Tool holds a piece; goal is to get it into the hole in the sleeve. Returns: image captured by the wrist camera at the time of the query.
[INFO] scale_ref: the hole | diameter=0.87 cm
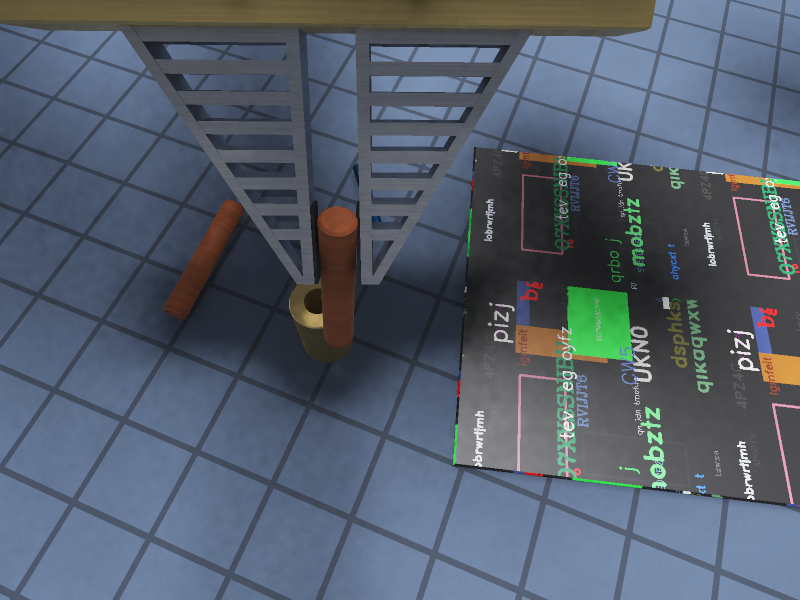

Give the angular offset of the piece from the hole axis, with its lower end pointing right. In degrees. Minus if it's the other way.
-6
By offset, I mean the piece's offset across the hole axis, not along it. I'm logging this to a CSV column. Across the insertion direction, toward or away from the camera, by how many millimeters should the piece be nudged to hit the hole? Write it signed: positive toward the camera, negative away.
-14.5
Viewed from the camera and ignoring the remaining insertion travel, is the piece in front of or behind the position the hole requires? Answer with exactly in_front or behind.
in_front
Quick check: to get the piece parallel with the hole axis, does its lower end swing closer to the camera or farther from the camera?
Farther
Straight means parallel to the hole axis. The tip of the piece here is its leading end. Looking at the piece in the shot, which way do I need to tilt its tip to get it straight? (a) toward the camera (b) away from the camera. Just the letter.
b
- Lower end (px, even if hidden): (338, 335)
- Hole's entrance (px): (318, 301)
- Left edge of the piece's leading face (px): (326, 338)
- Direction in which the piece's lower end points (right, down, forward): [-0.09, 0.54, 0.83]
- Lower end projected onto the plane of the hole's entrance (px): (339, 341)
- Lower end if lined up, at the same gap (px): (316, 294)
